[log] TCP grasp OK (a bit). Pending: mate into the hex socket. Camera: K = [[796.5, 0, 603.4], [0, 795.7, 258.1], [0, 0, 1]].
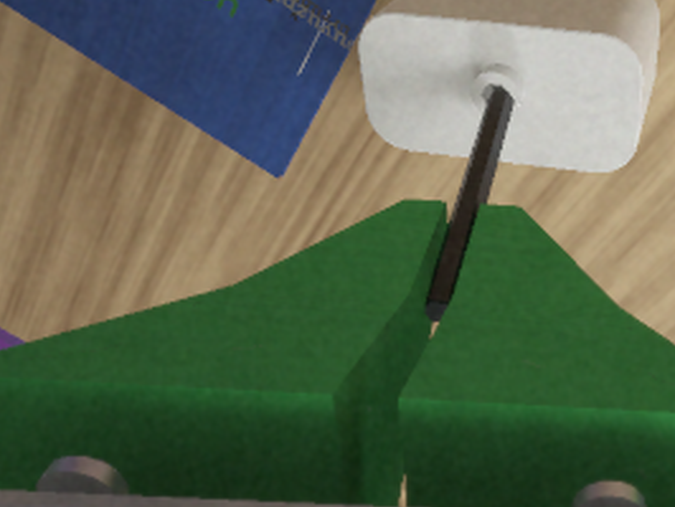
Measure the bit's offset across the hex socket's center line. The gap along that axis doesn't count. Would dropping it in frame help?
Yes
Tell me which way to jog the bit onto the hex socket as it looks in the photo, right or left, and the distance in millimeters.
Left, 1.9 millimeters
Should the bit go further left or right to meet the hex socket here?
left
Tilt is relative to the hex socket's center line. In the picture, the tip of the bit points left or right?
left
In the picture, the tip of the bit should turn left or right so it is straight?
right
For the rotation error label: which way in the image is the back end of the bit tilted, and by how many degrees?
Right, 5°
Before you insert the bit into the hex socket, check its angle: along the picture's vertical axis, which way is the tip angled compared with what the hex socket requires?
Up
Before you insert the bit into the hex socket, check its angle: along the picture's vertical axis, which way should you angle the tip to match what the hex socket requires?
Down
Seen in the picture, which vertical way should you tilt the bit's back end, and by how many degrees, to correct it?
Up, 9°
